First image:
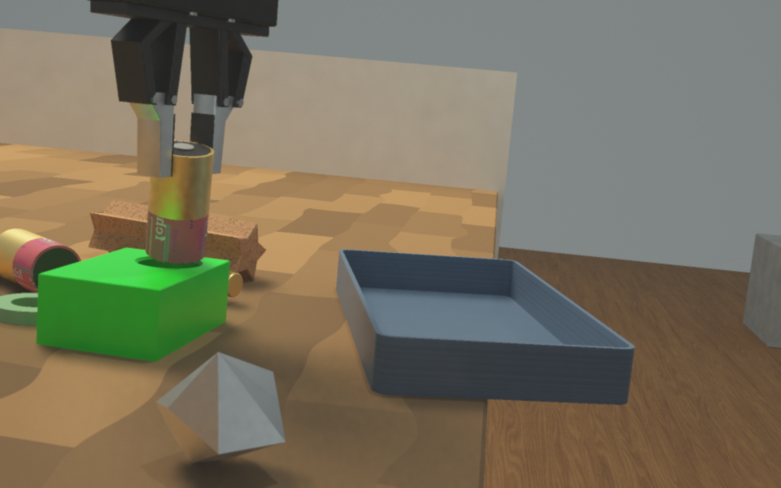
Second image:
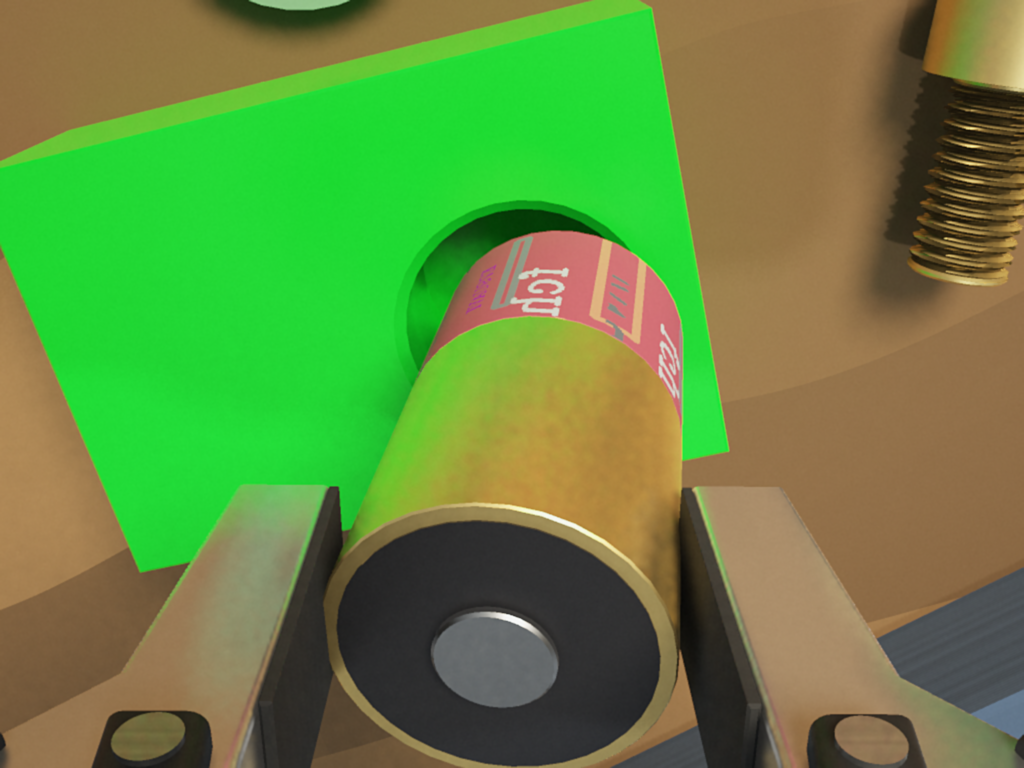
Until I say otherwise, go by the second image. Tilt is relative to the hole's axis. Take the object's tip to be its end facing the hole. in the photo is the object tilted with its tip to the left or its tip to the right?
right
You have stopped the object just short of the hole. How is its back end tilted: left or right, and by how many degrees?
Left, 9°
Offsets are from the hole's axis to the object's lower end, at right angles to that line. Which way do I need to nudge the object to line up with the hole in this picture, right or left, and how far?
Left, 5 mm
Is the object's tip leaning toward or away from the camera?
It's leaning toward the camera.
